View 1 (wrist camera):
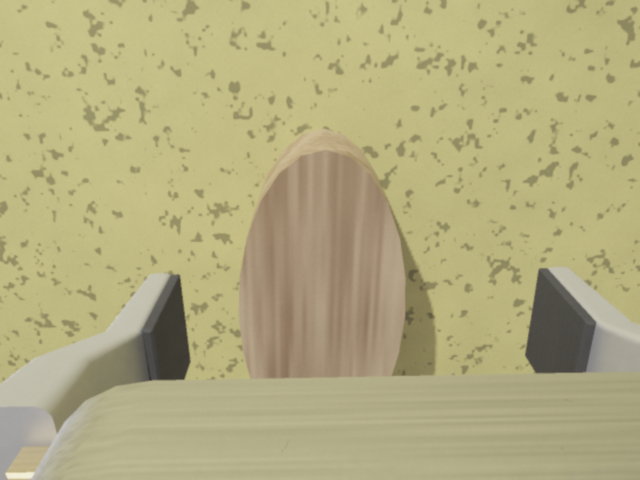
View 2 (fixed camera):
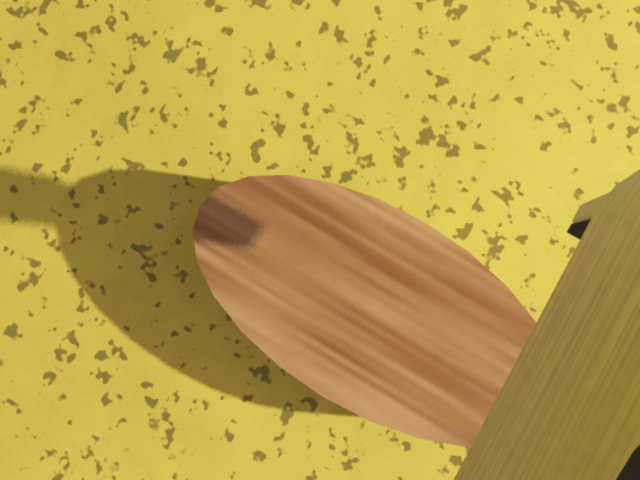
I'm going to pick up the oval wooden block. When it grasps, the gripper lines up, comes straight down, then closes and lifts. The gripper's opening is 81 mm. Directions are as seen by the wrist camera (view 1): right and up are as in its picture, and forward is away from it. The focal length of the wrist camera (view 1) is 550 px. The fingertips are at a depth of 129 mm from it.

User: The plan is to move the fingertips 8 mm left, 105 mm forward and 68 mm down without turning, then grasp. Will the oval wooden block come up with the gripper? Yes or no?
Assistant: No

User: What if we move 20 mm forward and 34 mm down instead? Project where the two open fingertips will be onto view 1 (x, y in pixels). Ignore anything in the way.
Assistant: (204, 433) and (502, 428)

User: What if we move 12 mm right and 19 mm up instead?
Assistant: (237, 236) and (581, 231)
